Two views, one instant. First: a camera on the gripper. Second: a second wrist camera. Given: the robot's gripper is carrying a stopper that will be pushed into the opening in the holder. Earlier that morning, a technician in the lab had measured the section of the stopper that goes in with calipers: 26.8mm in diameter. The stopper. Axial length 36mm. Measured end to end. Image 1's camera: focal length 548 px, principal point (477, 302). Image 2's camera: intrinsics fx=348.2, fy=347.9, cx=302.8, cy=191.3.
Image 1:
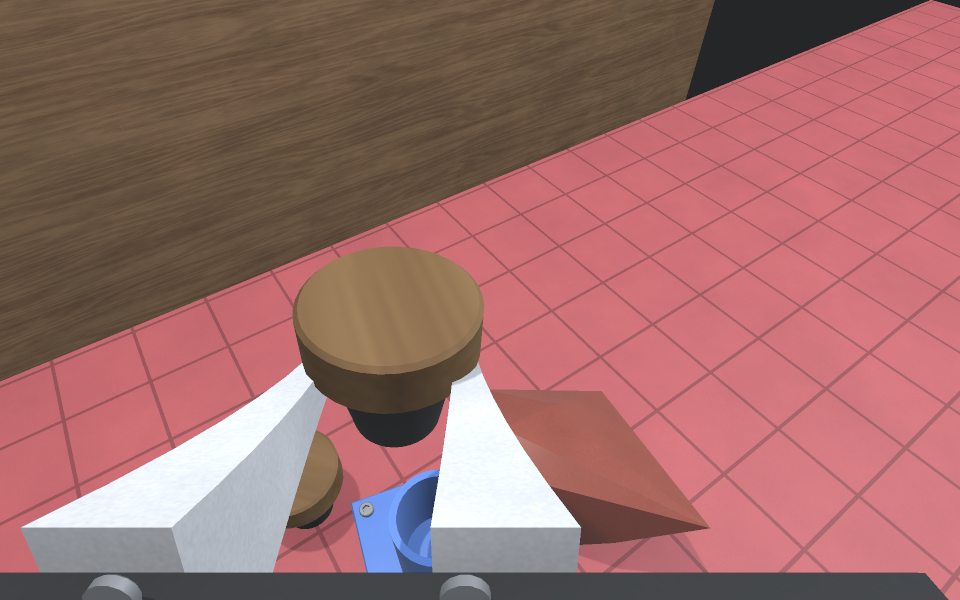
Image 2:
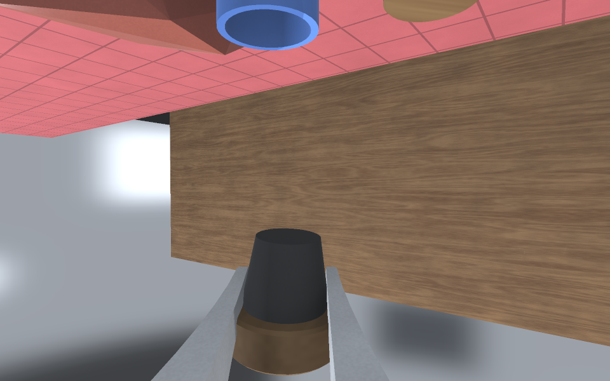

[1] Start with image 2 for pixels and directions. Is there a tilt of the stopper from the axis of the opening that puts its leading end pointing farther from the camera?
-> No
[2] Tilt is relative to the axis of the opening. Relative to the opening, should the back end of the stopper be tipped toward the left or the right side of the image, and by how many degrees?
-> Toward the right side, 3 degrees
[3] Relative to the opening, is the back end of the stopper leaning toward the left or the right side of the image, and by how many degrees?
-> Toward the left side, 3 degrees
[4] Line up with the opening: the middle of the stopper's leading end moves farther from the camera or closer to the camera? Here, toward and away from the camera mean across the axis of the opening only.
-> Farther
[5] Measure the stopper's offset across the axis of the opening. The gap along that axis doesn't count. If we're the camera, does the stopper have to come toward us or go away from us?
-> away from us
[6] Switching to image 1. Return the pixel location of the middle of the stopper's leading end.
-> (397, 410)
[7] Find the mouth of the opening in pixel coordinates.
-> (437, 515)
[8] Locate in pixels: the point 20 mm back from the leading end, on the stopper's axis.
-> (393, 353)
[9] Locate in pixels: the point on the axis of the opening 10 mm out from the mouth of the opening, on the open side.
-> (435, 502)
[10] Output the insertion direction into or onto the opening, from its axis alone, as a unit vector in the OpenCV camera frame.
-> [0.00, 0.68, 0.73]
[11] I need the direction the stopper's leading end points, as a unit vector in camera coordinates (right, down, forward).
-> [-0.06, 0.75, 0.66]
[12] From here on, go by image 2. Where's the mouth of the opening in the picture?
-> (268, 30)
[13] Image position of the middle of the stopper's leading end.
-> (288, 235)
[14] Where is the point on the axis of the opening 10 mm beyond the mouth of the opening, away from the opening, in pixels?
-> (268, 62)
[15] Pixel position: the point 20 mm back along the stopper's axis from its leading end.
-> (285, 295)
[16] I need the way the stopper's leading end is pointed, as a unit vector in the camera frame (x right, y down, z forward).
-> [0.05, -0.99, -0.12]
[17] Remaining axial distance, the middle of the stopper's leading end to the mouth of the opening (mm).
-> 65.1 mm
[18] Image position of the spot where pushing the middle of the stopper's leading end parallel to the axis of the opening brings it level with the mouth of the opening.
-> (287, 29)
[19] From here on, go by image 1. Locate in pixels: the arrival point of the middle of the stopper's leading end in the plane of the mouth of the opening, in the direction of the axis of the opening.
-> (418, 516)
